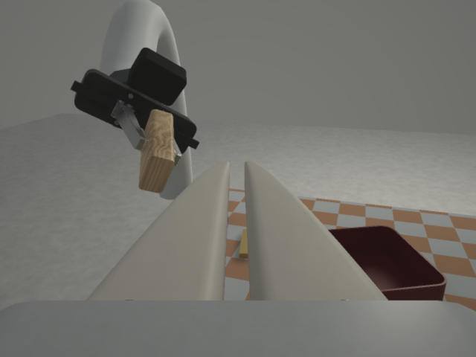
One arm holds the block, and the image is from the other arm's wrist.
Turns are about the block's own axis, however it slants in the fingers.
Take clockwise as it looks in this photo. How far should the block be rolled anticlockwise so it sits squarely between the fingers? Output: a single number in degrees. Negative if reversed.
-12

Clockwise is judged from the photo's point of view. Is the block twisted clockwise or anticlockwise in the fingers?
anticlockwise

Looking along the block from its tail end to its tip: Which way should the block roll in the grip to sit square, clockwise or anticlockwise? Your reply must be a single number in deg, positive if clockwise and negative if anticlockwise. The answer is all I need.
-12
